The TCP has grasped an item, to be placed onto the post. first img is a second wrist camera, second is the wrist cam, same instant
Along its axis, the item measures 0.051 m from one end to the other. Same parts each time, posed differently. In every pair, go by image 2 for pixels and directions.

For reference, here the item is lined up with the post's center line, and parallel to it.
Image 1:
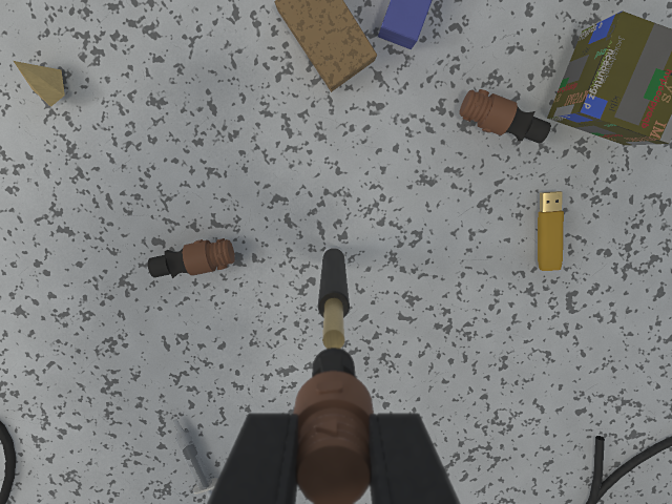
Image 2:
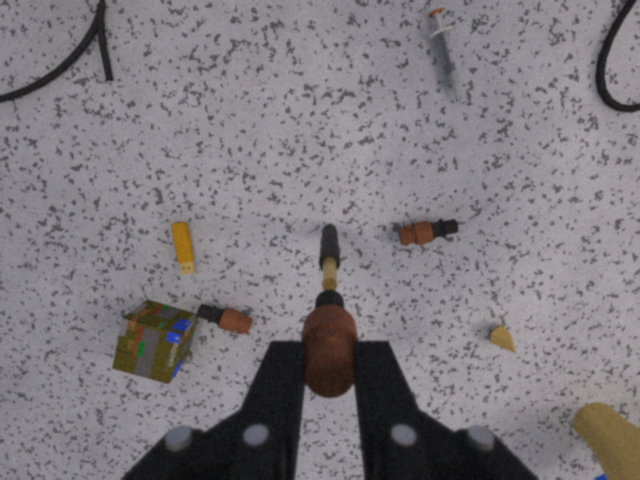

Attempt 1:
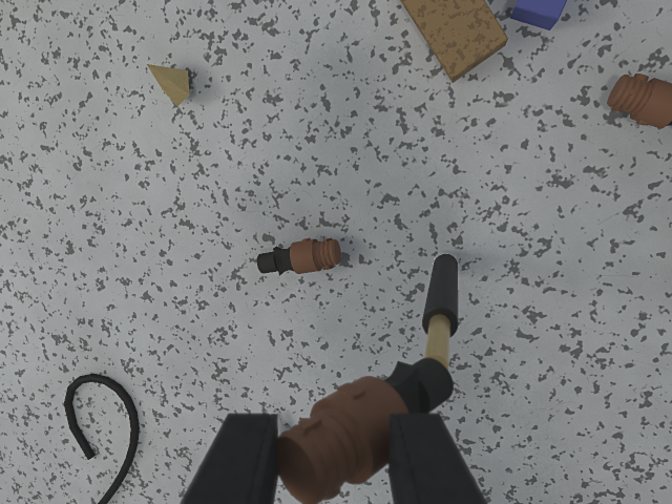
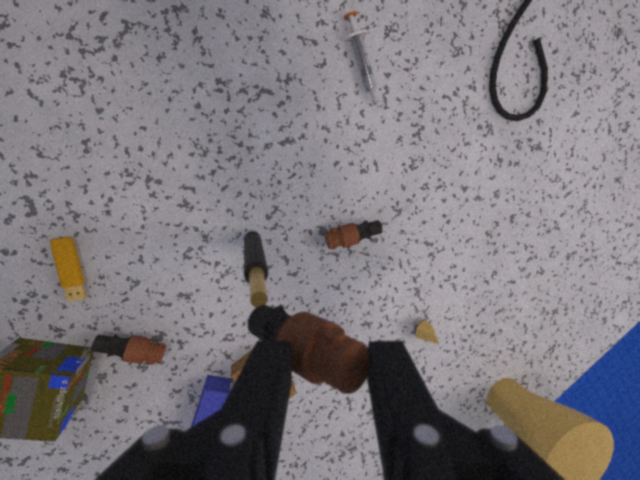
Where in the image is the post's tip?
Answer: (259, 299)
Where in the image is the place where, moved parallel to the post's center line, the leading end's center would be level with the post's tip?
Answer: (259, 306)

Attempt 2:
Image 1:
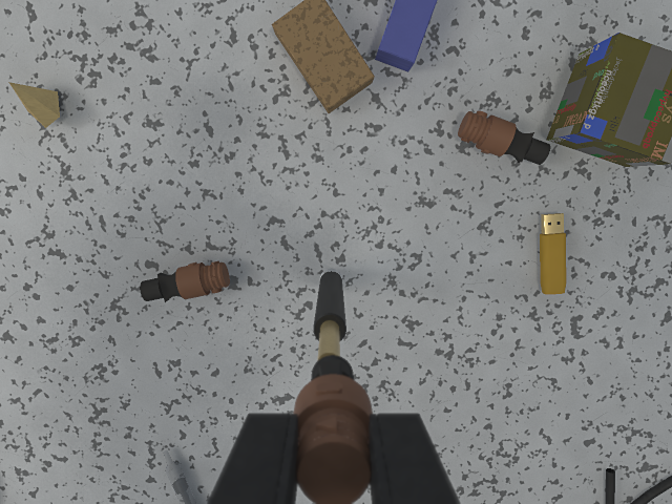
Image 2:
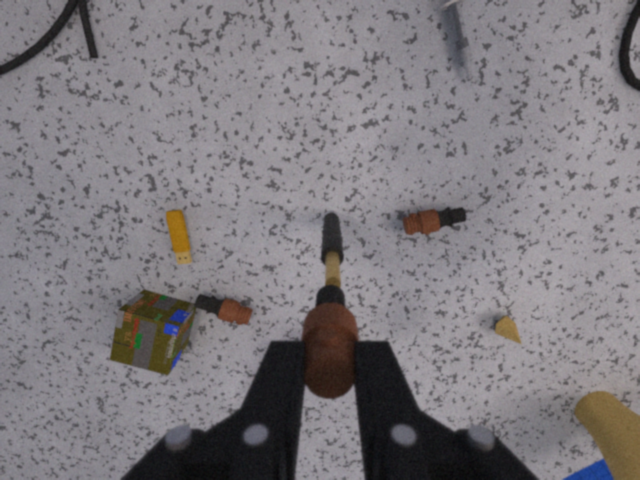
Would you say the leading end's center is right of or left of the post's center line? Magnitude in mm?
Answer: Left, 1.2 mm
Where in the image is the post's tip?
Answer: (333, 284)
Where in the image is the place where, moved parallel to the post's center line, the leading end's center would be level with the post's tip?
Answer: (330, 286)

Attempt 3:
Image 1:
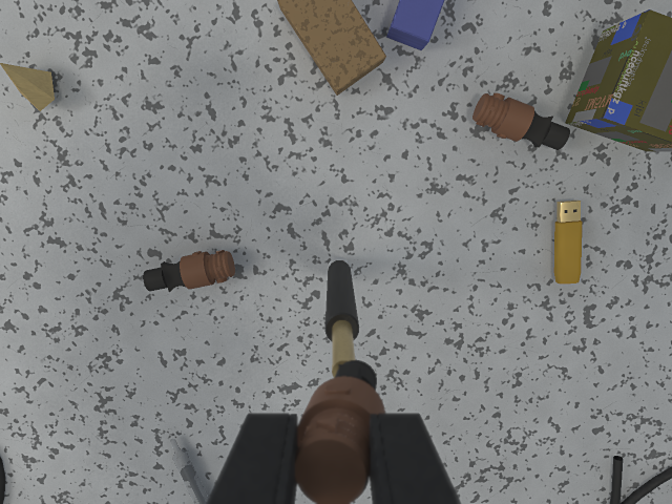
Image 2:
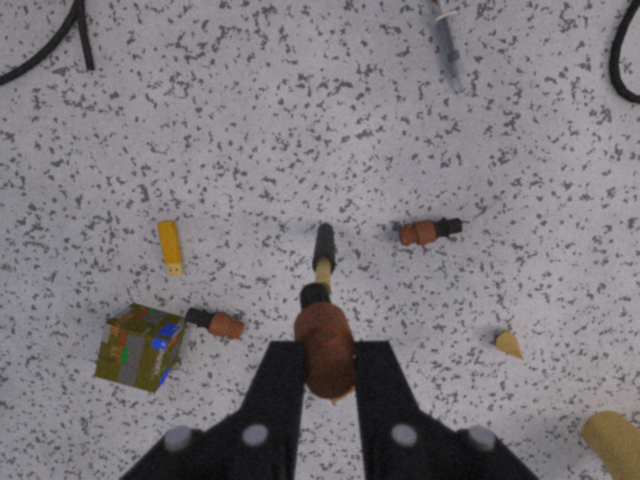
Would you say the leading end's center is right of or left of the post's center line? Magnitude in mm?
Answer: Left, 3.5 mm
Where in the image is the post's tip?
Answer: (322, 290)
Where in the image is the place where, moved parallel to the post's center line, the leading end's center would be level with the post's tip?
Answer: (314, 290)
